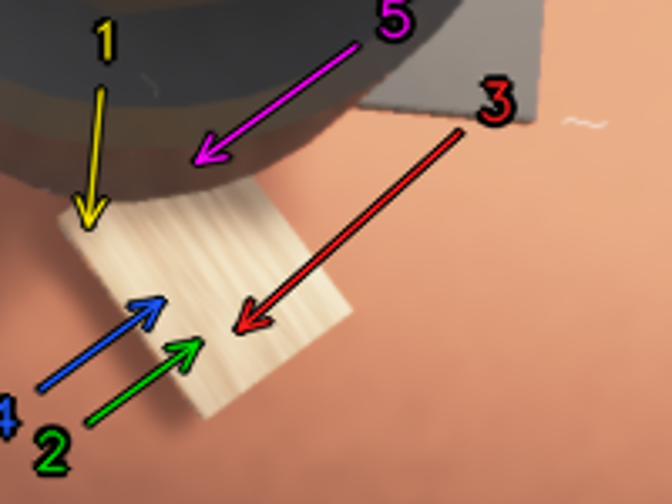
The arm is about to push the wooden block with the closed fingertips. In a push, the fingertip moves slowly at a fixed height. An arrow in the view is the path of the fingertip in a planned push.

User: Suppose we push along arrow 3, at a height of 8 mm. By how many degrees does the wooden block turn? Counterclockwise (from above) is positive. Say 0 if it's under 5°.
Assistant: -45
